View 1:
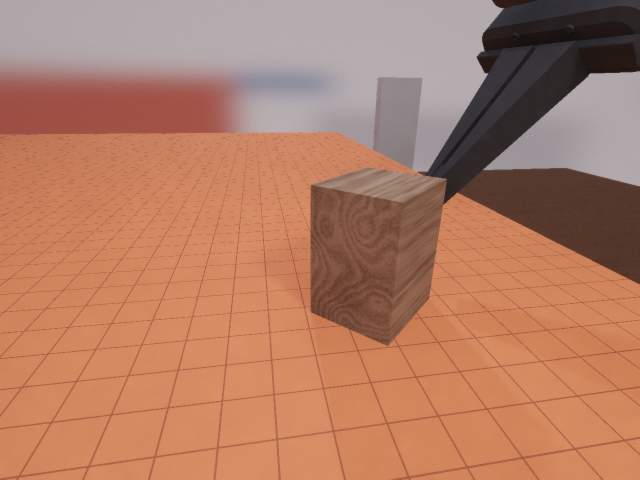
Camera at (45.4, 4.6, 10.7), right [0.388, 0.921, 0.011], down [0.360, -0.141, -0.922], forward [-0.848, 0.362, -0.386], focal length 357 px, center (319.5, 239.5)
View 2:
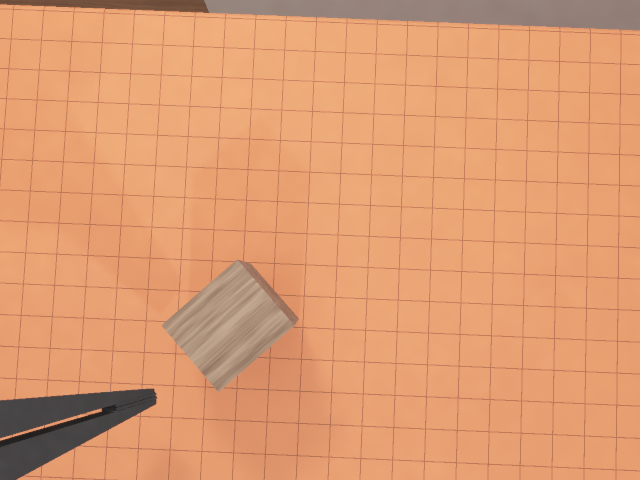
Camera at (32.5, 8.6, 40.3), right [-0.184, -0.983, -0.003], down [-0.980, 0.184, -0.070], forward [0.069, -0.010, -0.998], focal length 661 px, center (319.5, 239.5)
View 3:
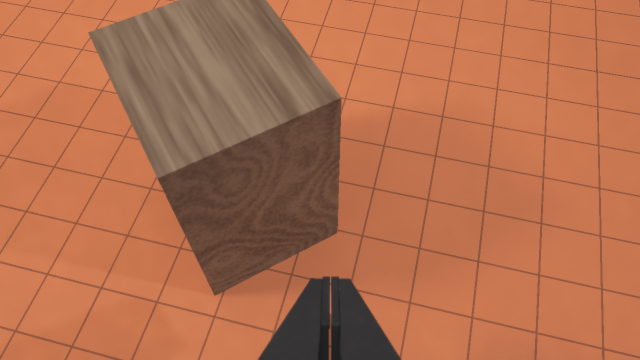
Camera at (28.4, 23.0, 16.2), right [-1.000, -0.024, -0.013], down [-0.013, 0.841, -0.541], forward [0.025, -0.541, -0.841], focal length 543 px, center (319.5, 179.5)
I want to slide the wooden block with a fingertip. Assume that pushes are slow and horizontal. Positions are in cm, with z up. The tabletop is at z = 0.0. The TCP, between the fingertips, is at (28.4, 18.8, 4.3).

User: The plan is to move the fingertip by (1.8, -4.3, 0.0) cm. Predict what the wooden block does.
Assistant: It slides, and turns counterclockwise by about 10° (seen from above).

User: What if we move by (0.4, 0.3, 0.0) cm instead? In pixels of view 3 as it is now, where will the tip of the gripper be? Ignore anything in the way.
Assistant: (310, 324)

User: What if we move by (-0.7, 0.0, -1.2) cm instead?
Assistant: (360, 326)

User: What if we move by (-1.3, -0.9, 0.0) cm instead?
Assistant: (384, 273)

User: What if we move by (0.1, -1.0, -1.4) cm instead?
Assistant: (325, 288)

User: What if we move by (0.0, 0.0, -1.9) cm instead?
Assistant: (330, 336)
